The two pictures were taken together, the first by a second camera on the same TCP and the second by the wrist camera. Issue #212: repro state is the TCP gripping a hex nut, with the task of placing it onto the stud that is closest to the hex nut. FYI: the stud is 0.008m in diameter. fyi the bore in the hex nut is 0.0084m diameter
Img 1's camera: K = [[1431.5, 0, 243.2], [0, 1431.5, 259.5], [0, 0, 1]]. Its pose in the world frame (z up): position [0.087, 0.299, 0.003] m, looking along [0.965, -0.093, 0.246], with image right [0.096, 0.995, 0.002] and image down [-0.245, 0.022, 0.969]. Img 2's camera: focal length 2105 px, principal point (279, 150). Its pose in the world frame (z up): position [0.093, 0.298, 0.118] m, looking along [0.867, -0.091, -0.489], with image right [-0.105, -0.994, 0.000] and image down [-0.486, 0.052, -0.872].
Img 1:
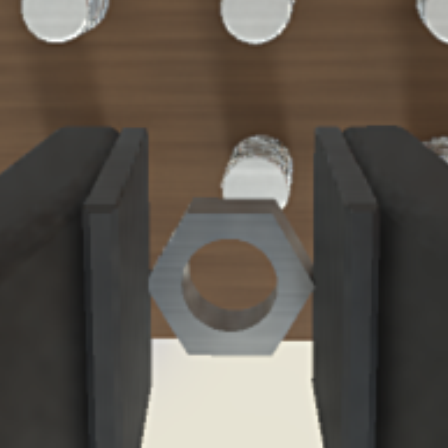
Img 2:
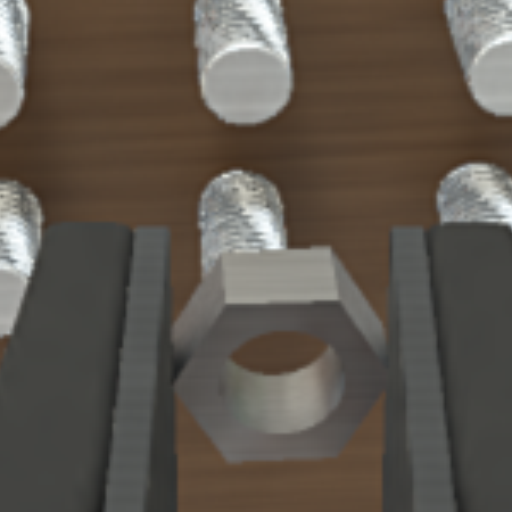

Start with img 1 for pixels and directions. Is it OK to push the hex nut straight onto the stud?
Yes. It's lined up and straight, so push it straight on.
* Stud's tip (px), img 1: (255, 189)
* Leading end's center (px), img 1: (234, 266)
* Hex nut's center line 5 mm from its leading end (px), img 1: (230, 280)
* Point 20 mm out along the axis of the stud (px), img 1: (245, 228)
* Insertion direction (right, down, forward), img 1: [0.06, -0.25, 0.97]
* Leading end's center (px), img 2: (275, 325)
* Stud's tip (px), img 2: (246, 85)
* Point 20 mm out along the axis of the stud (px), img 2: (260, 207)
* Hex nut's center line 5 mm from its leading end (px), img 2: (280, 367)
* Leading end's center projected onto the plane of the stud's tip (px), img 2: (247, 87)
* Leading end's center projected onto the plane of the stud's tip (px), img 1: (254, 188)
